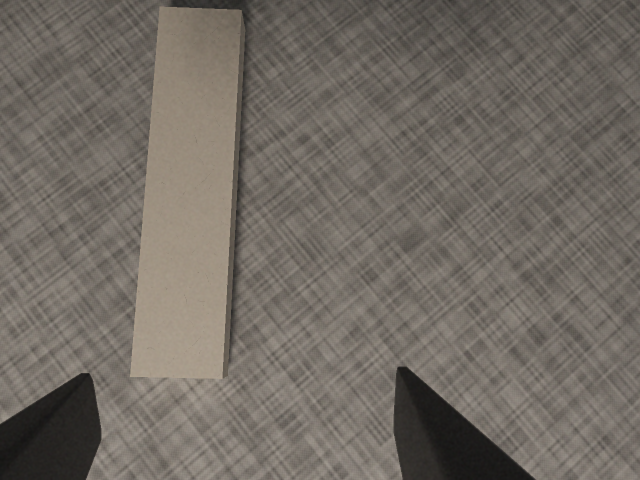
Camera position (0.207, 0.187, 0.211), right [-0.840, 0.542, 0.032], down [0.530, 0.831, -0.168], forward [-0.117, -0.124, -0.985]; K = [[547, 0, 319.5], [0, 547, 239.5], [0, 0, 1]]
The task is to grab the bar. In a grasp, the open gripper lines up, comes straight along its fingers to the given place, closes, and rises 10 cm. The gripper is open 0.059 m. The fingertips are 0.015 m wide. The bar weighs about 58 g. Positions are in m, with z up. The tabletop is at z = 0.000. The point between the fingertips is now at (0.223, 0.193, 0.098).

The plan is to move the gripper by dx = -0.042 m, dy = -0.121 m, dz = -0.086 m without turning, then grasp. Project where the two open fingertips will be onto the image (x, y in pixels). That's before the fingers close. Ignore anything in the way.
(121, 44) and (273, 44)

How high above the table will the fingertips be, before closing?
0.011 m

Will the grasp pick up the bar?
Yes.
